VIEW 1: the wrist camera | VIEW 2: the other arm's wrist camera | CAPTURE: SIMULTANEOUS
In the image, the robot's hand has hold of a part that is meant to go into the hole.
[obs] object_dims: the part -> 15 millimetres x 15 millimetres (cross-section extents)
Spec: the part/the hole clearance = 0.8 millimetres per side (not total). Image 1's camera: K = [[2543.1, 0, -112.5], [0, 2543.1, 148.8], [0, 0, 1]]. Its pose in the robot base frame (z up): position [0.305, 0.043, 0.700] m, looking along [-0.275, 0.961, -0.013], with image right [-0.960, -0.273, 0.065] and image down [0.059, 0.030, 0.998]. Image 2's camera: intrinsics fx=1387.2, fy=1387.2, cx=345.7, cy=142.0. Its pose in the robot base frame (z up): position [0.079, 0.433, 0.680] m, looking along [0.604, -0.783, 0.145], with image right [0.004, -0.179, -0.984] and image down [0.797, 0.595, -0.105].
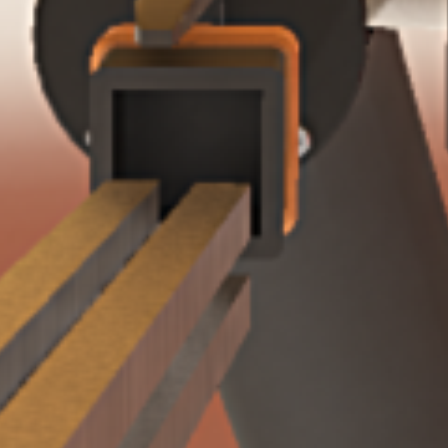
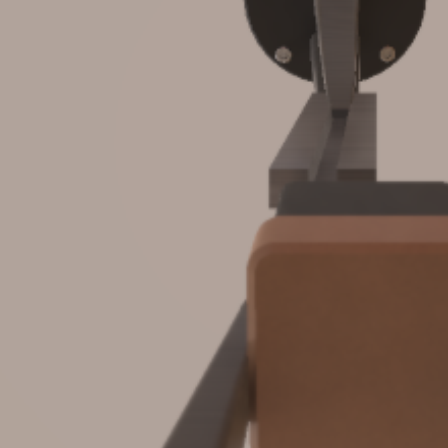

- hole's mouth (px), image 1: (186, 163)
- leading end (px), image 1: (177, 253)
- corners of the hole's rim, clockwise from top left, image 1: (112, 89), (262, 90), (260, 237), (112, 235)
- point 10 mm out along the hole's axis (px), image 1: (182, 177)
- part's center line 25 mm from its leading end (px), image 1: (141, 301)
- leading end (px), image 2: (322, 222)
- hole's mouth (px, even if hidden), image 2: (368, 265)
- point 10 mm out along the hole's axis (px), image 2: (368, 243)
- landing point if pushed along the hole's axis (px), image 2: (317, 265)
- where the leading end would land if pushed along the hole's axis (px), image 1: (186, 219)

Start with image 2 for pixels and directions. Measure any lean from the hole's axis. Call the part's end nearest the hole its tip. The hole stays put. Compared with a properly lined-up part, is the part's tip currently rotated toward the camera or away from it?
The tip is rotated 5° toward the camera.

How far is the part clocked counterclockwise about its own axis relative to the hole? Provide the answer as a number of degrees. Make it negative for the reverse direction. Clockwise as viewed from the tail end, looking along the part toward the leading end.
0

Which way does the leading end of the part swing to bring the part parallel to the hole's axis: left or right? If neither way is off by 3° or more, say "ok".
ok

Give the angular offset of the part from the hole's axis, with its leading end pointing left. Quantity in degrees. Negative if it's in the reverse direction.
1
